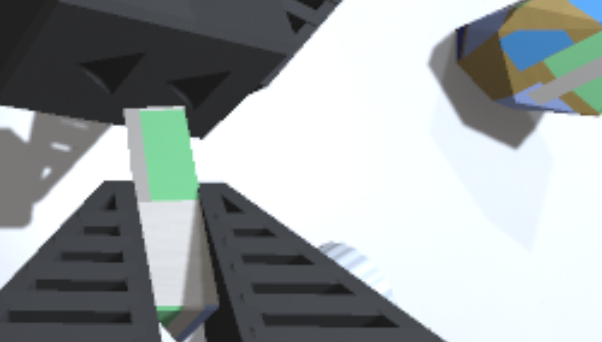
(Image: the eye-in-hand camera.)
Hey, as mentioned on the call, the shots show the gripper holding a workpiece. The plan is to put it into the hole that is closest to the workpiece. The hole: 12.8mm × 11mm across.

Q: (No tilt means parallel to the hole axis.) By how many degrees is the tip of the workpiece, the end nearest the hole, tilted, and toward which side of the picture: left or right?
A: 4° to the right
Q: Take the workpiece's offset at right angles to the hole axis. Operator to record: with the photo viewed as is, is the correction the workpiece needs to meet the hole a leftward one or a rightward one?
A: Leftward
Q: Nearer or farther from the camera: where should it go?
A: nearer
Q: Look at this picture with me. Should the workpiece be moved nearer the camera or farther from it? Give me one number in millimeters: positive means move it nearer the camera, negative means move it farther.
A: +3 mm
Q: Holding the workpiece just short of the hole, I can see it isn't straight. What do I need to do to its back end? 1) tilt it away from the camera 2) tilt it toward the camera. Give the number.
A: 1
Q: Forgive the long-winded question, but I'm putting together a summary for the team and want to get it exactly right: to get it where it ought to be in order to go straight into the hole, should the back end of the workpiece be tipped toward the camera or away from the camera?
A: Away
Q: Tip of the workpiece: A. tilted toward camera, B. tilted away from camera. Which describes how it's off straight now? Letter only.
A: B
